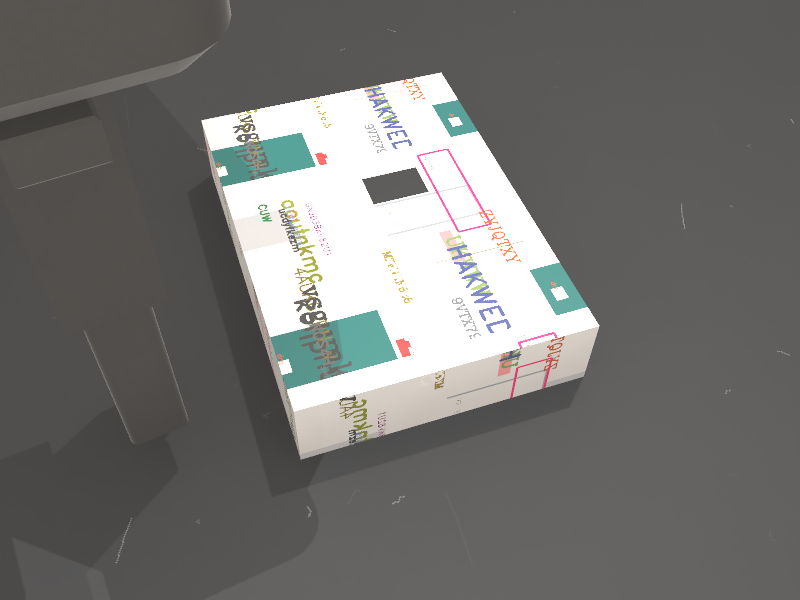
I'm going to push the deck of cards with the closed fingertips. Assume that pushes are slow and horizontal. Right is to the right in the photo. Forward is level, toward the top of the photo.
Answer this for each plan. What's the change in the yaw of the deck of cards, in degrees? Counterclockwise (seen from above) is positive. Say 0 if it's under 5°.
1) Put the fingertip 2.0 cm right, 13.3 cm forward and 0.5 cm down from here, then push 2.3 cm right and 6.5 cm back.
0
